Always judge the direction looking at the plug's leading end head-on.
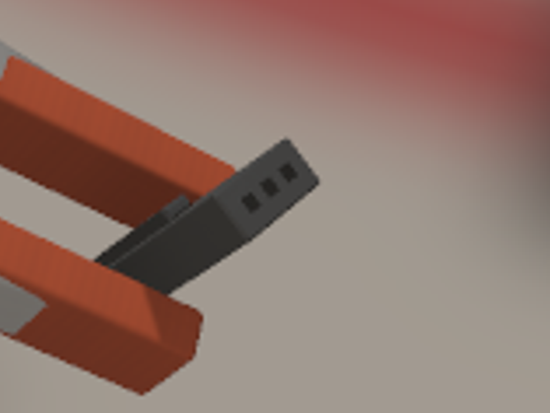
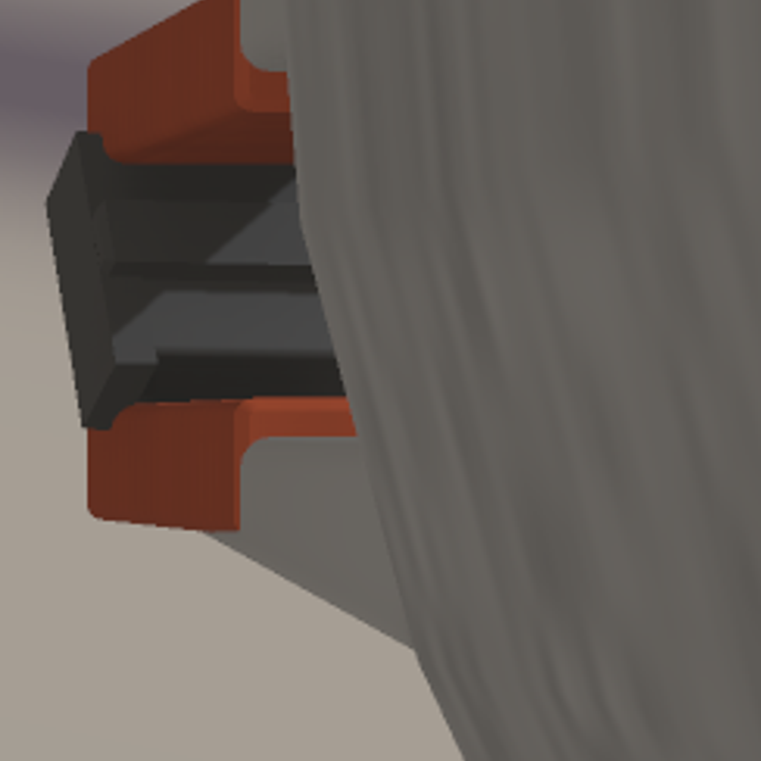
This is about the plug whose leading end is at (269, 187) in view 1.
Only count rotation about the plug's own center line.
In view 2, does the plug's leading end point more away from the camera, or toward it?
Away
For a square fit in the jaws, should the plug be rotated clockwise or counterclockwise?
Counterclockwise
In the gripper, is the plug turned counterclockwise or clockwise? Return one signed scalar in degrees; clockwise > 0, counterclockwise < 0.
+31
